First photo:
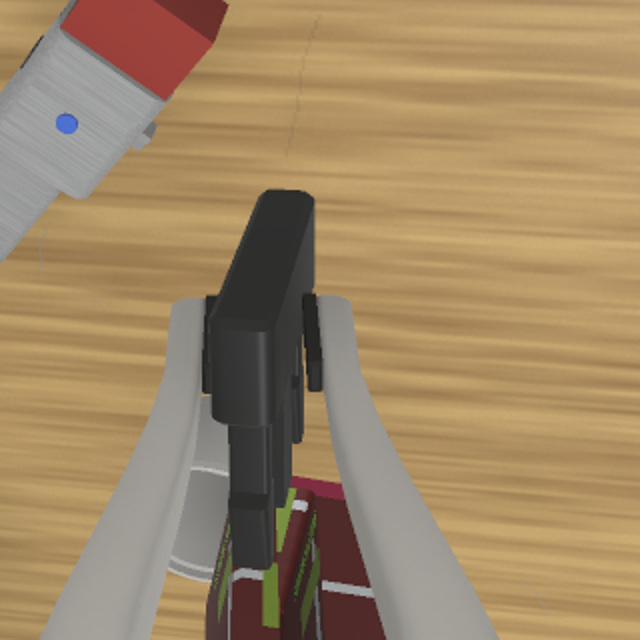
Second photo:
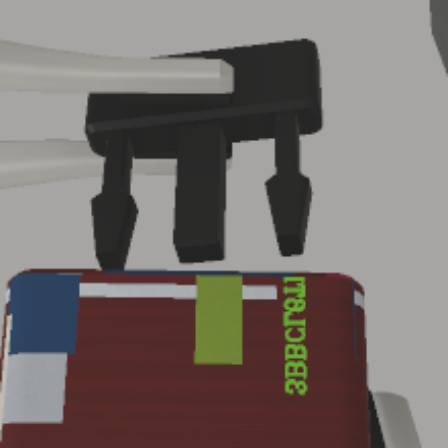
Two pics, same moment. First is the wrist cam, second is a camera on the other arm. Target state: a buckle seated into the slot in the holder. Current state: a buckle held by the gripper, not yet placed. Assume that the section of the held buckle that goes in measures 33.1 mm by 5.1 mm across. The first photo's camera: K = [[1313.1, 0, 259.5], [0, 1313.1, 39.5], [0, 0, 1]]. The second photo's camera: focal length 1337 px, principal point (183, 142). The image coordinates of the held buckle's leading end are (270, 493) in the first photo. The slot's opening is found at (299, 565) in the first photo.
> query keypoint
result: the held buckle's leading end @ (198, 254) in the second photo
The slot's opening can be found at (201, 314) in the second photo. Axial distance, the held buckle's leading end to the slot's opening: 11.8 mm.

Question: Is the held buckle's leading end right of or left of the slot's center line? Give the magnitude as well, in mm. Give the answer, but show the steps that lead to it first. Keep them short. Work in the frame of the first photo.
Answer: Leading end at (270, 493), slot at (299, 565)
Gap along the axis ≈ 11.8 mm
Pushed straight in, it lands at (253, 560)
Its miss has a component of 45.0 px left
Scale that way ≈ 7.08 px/mm
Offset = 45.0 / 7.08 = 6.4 mm
Answer: Left, 6.4 mm
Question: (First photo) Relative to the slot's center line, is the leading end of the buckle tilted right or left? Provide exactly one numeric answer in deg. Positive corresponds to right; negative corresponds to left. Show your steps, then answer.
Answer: Leading end at (270, 493)
30 mm back along its center line: (267, 303)
If it were straight, that would be at (316, 307)
The difference has a component of 48.2 px left
At about 7.62 px/mm, that's 48.2 / 7.62 = 6.3 mm
Its back end leans asin(6.3 / 30) = 12° that way, so its leading end points right
Answer: 12
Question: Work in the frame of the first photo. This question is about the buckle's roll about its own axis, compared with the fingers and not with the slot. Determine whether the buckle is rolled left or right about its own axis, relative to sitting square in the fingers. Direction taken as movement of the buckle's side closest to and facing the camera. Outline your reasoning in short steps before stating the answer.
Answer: Across its leading end, its midline runs from (252, 491) to (288, 495)
Square in the fingers, that would run from (251, 493) to (288, 493)
So it's rolled about 11° left
Answer: Left
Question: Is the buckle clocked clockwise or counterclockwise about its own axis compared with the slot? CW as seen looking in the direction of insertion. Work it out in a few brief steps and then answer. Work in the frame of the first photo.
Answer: Across its leading end, its midline runs from (252, 491) to (288, 495)
Matched to the slot, that would run from (251, 493) to (288, 493)
So it's rolled about 11° clockwise
Answer: Clockwise
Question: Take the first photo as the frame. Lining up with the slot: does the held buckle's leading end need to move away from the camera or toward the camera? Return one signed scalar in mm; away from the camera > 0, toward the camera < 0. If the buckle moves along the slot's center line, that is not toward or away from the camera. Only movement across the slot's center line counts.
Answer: 1.9
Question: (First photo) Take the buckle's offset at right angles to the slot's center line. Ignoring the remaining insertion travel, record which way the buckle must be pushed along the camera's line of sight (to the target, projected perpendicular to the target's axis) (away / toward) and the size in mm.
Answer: Away, 1.9 mm
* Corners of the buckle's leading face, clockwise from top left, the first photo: (270, 427), (304, 430), (270, 570), (231, 566)
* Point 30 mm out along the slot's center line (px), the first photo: (345, 388)
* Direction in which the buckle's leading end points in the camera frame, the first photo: [0.02, 0.94, 0.33]
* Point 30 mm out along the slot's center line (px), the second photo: (204, 121)
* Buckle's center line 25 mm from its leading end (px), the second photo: (203, 124)
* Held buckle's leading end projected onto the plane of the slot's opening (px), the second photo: (197, 331)
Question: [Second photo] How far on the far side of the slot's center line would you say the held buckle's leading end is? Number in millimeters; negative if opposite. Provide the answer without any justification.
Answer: 6.6
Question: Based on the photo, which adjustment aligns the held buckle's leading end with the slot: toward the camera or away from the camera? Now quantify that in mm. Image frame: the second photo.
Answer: Toward, 6.6 mm
